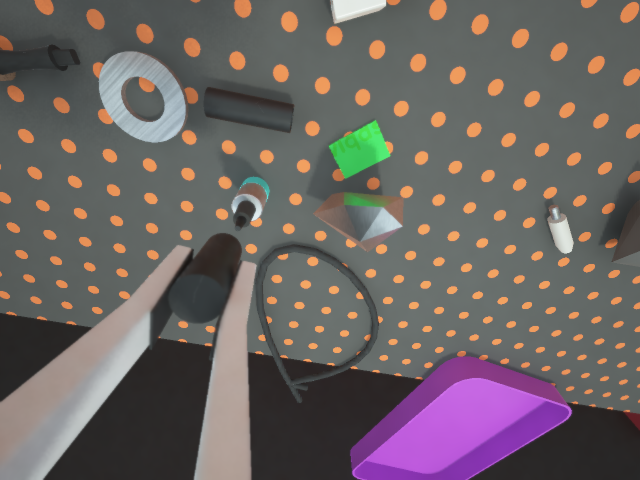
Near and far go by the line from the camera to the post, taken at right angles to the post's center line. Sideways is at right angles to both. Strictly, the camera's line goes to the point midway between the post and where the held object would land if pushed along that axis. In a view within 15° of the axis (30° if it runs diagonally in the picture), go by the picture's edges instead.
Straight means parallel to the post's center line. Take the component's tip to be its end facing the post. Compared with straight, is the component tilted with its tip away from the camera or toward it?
It's tilted with its tip away from the camera.

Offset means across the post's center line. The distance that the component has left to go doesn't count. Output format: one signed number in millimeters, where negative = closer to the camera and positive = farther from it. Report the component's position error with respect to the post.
-3.6

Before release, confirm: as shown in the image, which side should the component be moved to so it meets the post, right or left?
Right

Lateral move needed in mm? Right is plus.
1.6 mm
